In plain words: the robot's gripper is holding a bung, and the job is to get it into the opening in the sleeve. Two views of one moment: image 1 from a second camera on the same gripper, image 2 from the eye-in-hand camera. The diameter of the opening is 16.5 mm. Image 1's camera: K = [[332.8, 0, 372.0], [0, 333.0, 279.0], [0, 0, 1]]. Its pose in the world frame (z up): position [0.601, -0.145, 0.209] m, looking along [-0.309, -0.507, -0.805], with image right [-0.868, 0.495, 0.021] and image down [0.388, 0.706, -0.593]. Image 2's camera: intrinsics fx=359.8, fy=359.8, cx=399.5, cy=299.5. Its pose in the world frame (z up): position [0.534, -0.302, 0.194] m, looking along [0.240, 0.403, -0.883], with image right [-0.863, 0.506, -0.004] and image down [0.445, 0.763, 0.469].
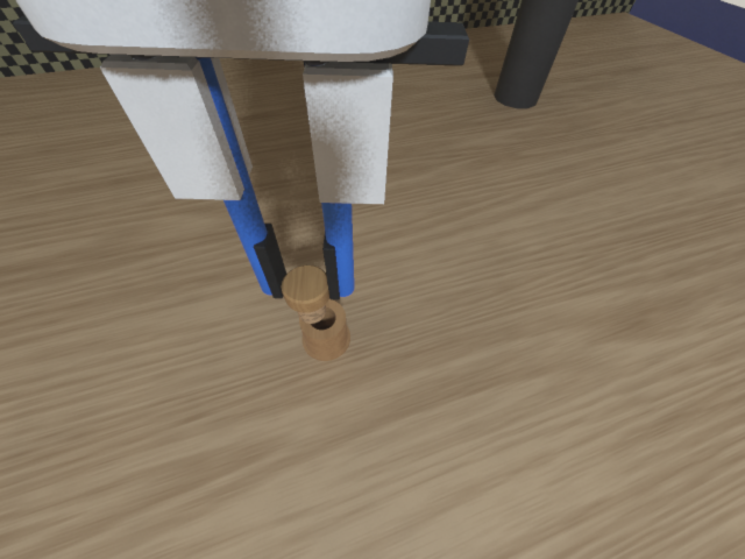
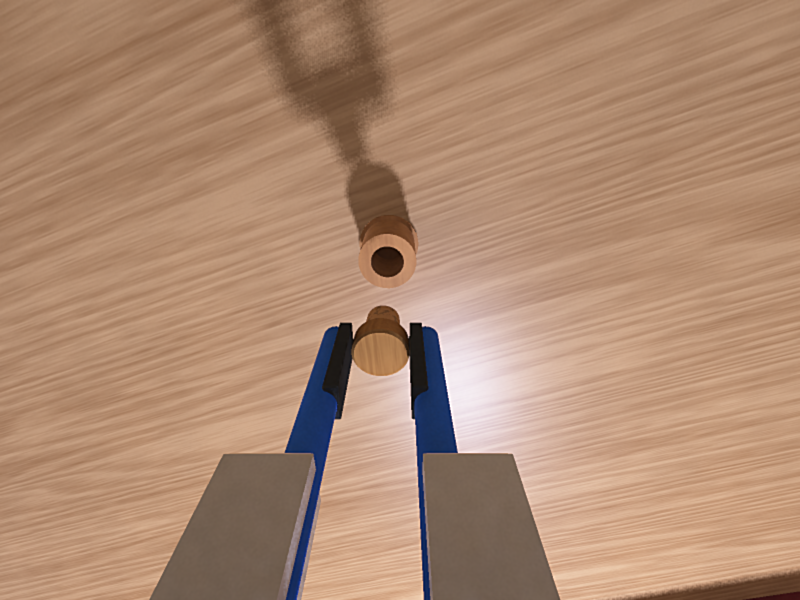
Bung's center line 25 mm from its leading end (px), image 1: [305, 283]
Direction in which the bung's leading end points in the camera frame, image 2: [0.00, -0.47, 0.88]
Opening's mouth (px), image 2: [387, 262]
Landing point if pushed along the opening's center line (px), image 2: [386, 287]
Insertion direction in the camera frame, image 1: [-0.02, 0.59, 0.80]
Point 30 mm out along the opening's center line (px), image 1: [317, 290]
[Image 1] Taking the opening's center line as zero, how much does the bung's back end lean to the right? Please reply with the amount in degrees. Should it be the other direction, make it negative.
0
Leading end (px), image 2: [383, 319]
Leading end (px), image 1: [312, 311]
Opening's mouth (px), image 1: [322, 318]
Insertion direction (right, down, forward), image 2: [0.00, -0.47, 0.88]
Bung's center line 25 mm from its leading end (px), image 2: [380, 354]
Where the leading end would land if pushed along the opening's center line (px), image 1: [318, 338]
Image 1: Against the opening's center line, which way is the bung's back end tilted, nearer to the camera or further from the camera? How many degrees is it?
0 degrees
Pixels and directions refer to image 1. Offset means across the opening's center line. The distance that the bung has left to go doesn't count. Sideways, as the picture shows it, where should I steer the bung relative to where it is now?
Further right
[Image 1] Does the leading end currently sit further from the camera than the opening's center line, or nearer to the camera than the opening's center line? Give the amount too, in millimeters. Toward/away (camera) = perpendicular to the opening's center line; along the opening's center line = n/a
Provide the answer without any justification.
Nearer, 13 mm
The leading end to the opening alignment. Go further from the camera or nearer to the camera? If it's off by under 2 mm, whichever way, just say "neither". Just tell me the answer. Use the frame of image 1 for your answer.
Further
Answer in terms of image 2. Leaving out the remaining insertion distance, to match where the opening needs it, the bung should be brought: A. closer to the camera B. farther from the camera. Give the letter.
A
